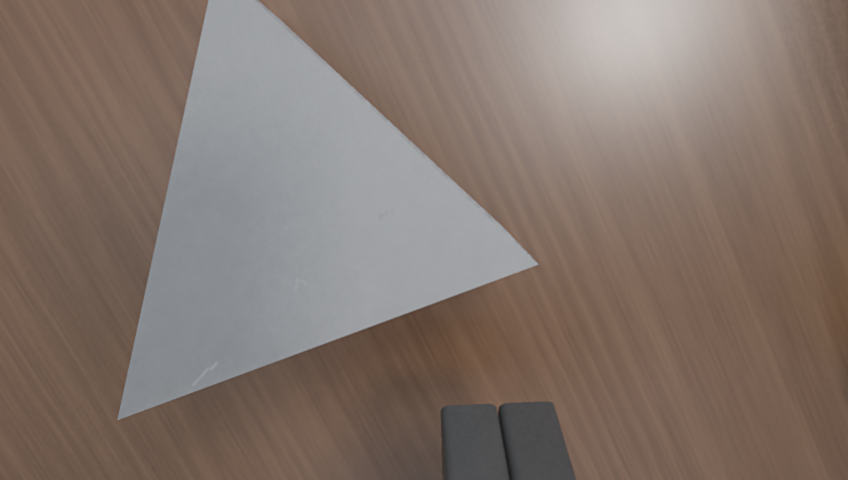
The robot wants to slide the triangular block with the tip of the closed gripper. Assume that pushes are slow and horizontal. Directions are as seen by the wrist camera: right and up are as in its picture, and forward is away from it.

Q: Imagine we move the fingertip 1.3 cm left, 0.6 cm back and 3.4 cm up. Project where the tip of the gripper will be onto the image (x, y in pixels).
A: [411, 229]

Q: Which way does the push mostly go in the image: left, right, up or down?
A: up

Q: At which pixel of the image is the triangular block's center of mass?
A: [312, 210]

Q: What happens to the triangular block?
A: It slides, and turns counterclockwise by about 30° (seen from above).
